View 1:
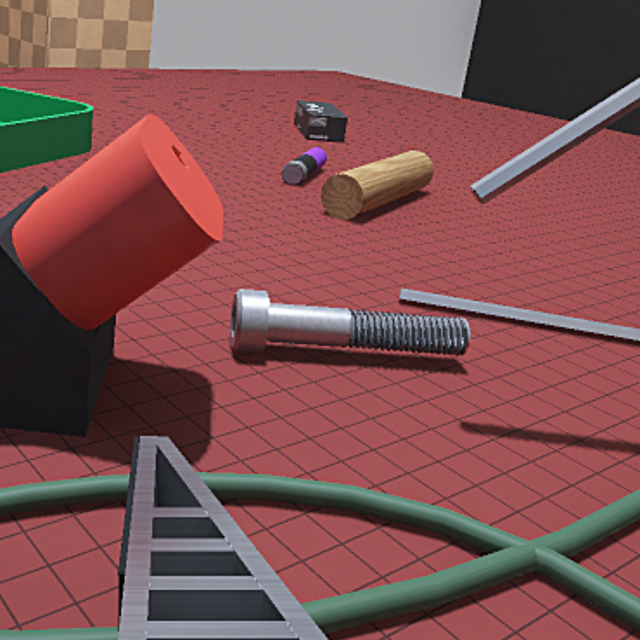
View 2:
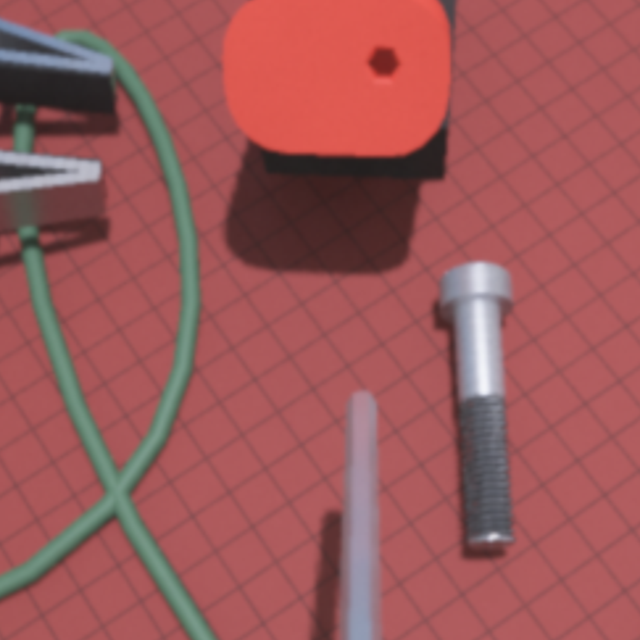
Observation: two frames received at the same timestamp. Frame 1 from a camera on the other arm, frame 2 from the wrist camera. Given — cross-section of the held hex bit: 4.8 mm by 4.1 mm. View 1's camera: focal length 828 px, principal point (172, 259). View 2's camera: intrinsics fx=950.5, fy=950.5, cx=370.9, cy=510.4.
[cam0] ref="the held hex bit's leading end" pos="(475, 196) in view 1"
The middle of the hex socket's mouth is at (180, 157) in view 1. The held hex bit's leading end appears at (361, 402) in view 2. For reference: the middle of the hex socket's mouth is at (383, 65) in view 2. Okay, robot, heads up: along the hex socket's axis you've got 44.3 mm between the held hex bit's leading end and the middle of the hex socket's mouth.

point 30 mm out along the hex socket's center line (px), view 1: (299, 69)
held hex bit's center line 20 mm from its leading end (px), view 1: (562, 141)
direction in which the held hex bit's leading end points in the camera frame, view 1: [-0.82, 0.55, 0.17]
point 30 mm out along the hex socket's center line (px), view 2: (371, 95)
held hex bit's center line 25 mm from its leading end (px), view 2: (361, 489)
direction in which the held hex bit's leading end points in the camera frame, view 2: [-0.01, -0.58, 0.82]
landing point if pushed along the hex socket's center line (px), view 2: (378, 303)
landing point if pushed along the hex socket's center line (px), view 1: (298, 311)
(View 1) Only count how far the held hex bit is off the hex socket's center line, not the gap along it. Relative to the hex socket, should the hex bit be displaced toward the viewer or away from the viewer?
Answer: Toward the viewer
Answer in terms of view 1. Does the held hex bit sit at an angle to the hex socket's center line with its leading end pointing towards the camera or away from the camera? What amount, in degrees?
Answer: 5° towards
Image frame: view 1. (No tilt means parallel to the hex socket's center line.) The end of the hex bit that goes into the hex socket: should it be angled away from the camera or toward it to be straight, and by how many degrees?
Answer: Away from the camera, 5°
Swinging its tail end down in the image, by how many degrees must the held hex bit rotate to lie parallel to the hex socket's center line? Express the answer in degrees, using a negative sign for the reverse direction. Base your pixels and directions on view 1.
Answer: -1
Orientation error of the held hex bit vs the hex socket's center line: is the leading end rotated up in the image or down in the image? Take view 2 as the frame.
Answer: up
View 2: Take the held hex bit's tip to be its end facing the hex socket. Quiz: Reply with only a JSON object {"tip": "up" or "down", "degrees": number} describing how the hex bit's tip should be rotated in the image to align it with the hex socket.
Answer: {"tip": "down", "degrees": 2}
